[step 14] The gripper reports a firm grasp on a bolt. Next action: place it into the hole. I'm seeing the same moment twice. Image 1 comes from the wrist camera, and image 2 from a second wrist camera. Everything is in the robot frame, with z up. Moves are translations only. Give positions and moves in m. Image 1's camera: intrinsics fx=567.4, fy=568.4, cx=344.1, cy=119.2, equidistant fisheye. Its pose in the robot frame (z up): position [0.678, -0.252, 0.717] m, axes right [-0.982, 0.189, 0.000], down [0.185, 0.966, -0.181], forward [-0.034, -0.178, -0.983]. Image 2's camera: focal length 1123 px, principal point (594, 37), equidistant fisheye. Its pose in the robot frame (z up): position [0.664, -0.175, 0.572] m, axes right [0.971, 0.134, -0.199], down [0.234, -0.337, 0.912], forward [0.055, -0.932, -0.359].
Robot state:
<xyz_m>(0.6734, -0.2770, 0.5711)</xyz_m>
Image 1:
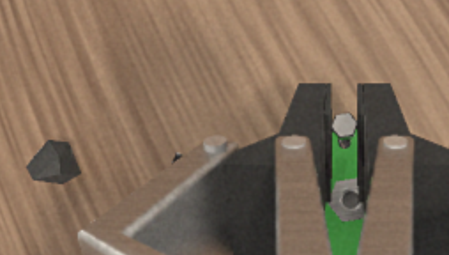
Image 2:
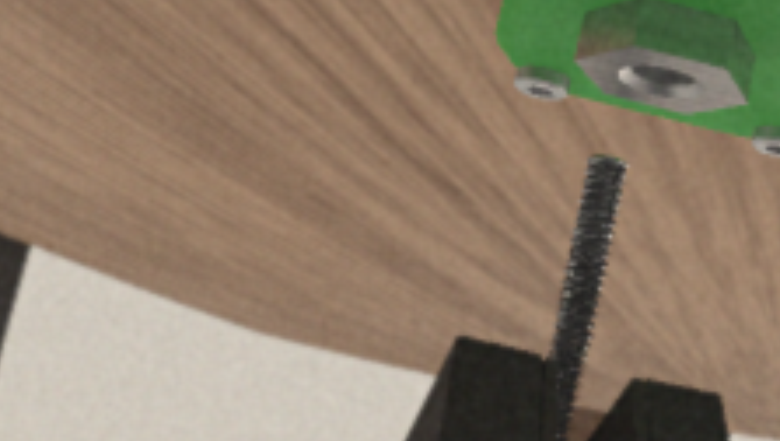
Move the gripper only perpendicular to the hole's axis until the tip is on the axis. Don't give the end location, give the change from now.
(0.0013, 0.0174, 0.0000)
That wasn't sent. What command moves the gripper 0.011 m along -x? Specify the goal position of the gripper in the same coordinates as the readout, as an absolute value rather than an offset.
(0.6624, -0.2770, 0.5711)
